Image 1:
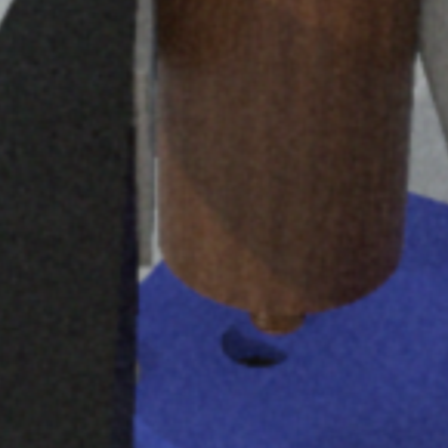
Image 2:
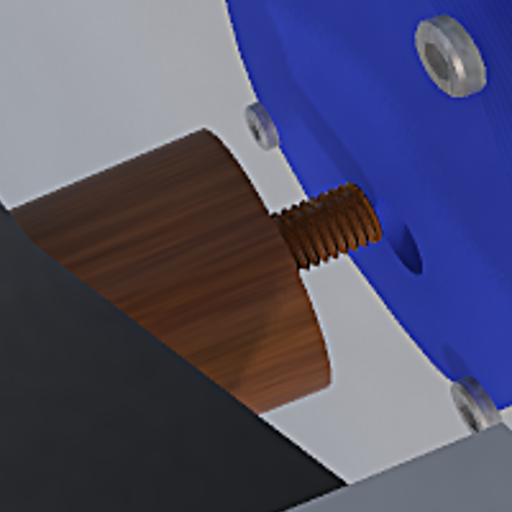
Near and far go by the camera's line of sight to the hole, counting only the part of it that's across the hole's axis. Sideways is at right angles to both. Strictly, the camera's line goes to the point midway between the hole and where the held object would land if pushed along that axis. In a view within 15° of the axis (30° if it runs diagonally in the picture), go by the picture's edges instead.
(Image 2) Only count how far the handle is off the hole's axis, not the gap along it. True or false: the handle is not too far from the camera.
False

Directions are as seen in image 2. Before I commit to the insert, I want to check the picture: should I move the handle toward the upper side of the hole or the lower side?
Move it toward the lower side in the picture.

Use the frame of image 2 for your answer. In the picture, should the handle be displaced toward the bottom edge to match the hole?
Yes

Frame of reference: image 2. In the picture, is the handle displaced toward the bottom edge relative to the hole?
No
